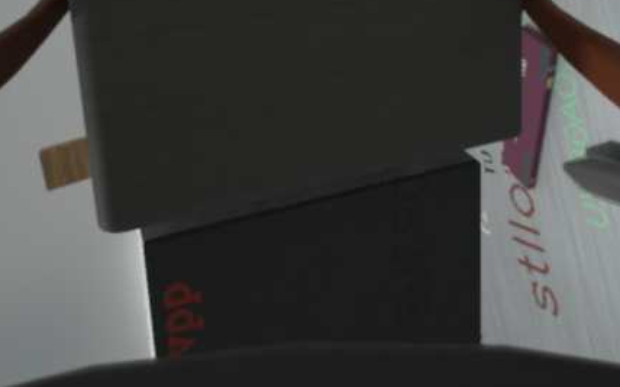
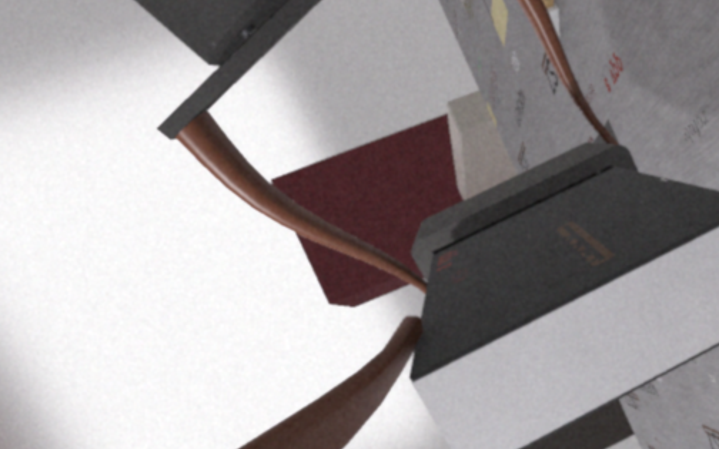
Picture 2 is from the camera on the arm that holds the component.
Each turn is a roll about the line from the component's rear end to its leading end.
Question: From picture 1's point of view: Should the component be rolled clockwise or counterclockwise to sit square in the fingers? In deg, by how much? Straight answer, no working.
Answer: counterclockwise, 22°
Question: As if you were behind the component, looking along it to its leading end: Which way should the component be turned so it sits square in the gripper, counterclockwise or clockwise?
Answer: clockwise
